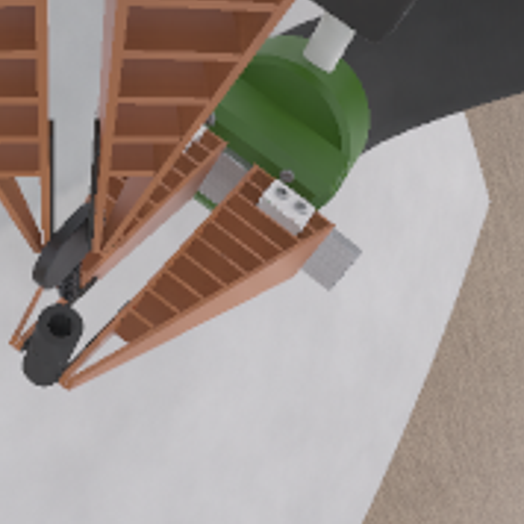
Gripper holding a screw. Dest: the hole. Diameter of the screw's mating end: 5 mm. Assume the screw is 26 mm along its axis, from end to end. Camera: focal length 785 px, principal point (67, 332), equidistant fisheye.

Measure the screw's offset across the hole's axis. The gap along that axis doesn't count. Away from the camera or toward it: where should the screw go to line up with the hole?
Toward it

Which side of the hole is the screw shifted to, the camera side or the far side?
The far side, 7.1 mm.

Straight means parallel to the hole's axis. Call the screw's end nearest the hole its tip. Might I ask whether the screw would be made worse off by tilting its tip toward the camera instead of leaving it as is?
No

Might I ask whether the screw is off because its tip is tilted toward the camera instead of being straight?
No

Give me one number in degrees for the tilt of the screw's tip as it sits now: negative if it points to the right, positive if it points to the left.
-9°

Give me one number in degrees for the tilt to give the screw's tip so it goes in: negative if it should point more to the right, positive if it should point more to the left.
+9°

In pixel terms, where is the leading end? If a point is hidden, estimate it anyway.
(68, 290)

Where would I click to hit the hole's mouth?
(60, 324)

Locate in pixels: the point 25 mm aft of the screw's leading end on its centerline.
(70, 229)

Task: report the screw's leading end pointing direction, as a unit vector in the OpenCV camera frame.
[-0.01, 0.43, 0.90]

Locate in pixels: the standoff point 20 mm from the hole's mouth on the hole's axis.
(79, 281)

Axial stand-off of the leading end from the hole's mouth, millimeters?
2.9 mm

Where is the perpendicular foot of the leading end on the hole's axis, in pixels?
(63, 318)

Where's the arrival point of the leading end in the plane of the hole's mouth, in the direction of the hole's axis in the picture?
(66, 296)

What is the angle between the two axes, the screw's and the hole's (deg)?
10°
